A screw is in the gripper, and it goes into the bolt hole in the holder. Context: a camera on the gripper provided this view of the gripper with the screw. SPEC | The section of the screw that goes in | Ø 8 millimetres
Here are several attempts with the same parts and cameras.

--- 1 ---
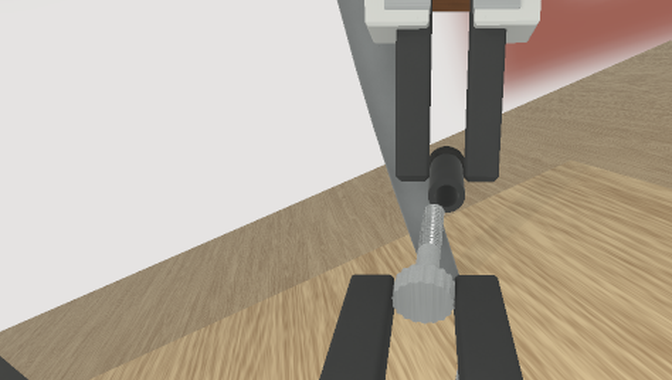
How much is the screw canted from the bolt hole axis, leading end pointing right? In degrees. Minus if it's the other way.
3
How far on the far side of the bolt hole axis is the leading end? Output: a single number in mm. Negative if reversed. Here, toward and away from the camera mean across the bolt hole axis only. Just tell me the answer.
1.3

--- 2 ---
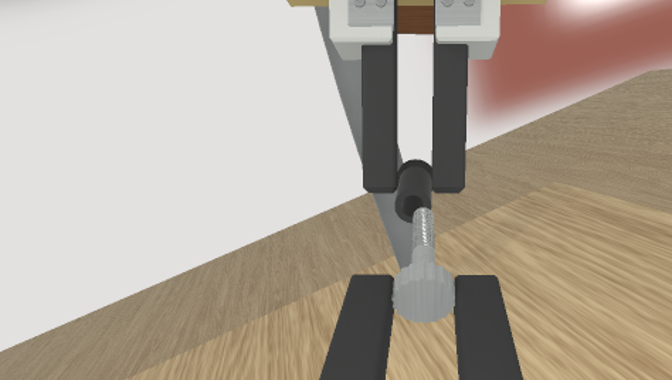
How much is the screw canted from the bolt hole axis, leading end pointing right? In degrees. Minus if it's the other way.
-2

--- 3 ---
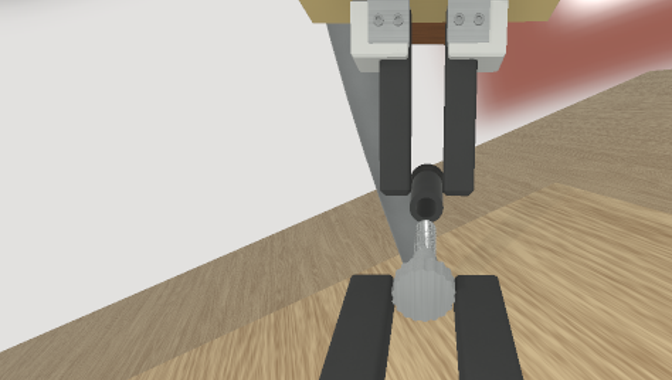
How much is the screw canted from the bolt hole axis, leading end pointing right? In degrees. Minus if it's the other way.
0
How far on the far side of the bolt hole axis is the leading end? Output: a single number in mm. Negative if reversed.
0.0

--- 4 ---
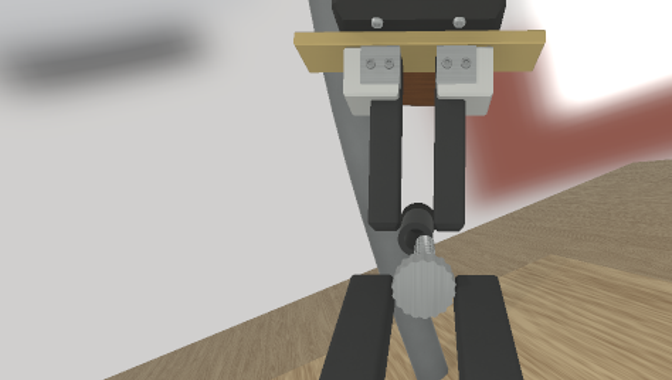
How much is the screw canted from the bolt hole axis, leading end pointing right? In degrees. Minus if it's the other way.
-1
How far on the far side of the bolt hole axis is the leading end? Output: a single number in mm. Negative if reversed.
-0.5

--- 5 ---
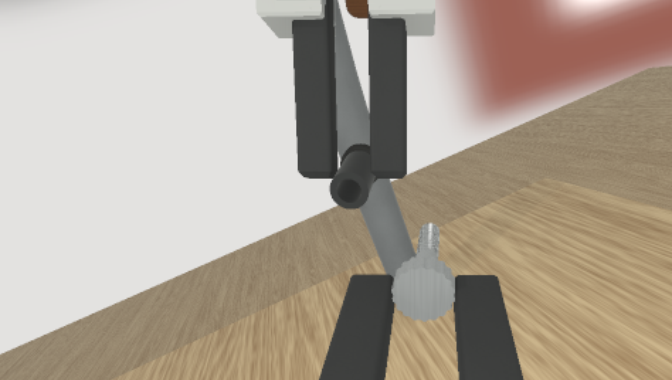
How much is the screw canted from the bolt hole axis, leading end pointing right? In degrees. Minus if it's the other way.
3
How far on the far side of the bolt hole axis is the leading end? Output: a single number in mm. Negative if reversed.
8.5

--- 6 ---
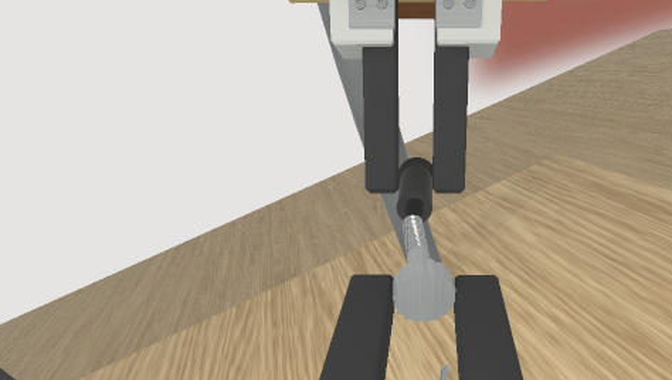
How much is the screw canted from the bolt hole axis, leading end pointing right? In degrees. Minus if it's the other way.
-7
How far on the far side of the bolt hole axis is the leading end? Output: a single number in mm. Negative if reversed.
0.1

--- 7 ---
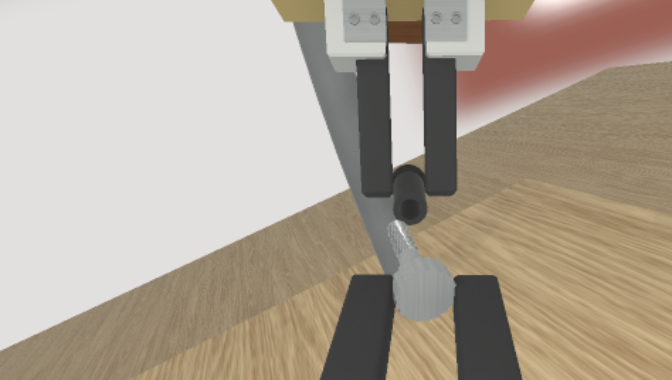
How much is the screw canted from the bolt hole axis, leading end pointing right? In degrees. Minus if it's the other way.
-11
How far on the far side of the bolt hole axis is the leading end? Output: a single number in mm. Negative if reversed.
-0.2

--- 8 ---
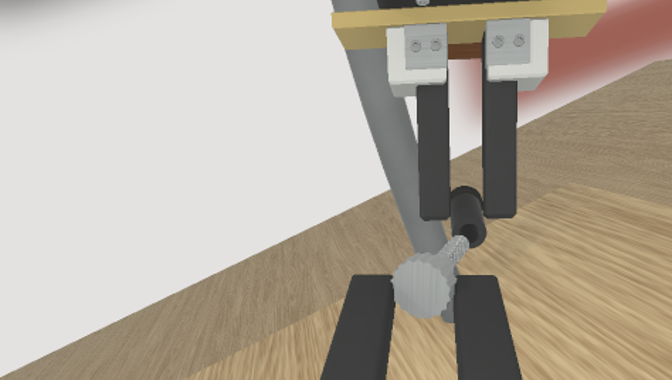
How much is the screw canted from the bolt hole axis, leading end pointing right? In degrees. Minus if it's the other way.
17
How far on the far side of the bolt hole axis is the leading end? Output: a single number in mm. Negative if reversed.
-3.0
